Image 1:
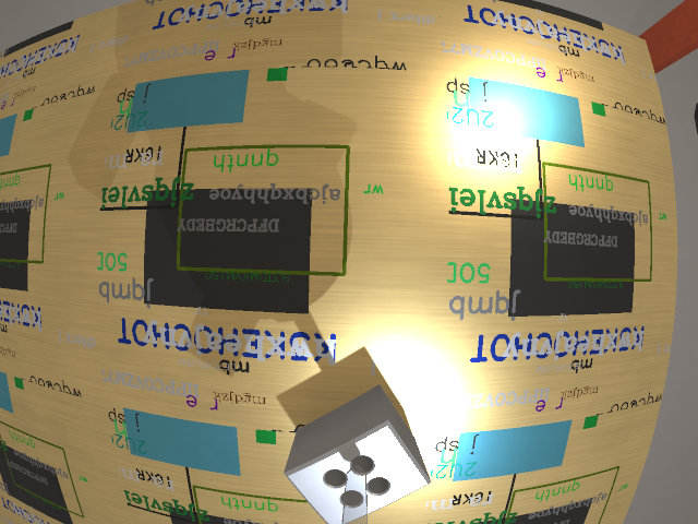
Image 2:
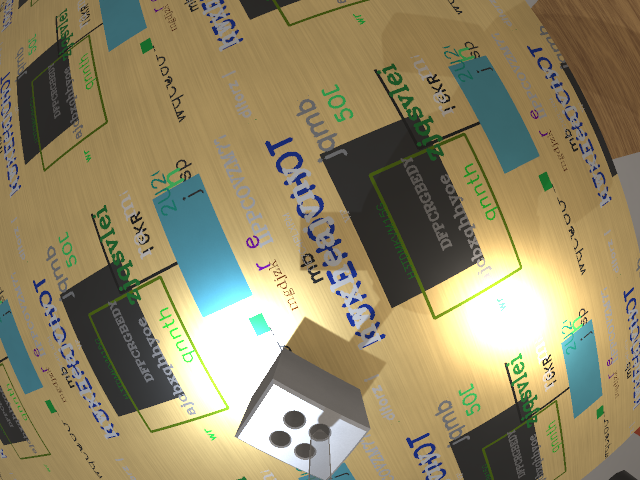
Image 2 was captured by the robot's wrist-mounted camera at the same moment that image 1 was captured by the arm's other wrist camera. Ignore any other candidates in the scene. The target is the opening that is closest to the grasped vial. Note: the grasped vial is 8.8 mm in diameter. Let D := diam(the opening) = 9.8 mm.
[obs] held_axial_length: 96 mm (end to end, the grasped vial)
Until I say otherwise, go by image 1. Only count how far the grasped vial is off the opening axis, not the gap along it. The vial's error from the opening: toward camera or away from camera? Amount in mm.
Toward camera, 1.4 mm.
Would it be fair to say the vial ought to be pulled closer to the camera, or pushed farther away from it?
pushed
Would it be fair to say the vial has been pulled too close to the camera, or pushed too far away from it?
pulled
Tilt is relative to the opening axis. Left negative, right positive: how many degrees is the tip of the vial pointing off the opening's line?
1.9°
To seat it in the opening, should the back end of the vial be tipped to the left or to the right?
right
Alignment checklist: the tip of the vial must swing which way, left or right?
left
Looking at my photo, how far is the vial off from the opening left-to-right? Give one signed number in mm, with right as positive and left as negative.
-2.6 mm
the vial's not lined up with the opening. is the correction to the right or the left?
to the right
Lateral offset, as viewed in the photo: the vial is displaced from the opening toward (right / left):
Left
